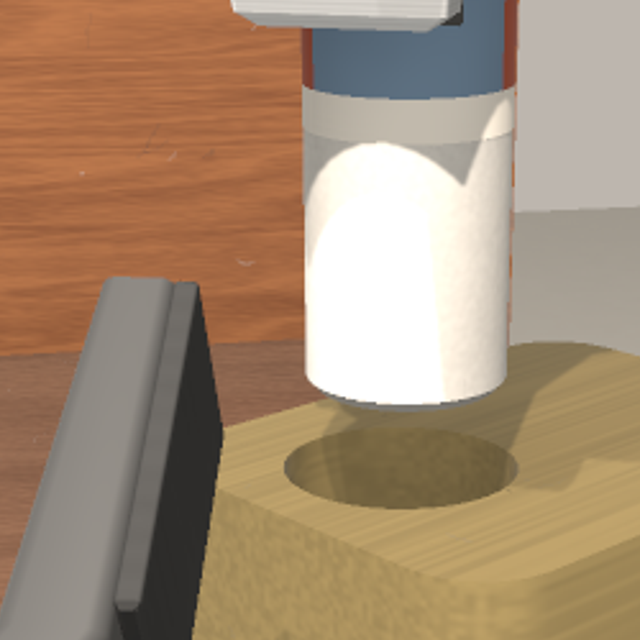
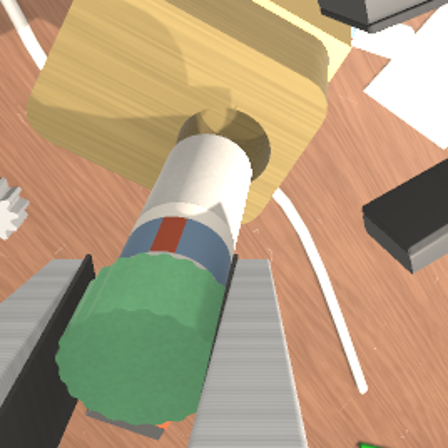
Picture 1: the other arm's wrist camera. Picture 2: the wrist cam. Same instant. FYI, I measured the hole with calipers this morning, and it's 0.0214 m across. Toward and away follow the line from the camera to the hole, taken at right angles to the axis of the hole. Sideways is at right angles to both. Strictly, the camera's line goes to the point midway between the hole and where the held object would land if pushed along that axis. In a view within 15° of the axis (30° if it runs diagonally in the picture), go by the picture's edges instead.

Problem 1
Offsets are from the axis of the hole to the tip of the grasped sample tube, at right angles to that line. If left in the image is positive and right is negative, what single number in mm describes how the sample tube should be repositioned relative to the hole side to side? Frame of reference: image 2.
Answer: -1.4 mm
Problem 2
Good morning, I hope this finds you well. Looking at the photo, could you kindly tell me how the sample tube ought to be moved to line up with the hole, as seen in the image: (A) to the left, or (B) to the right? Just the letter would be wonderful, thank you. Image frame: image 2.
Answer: B
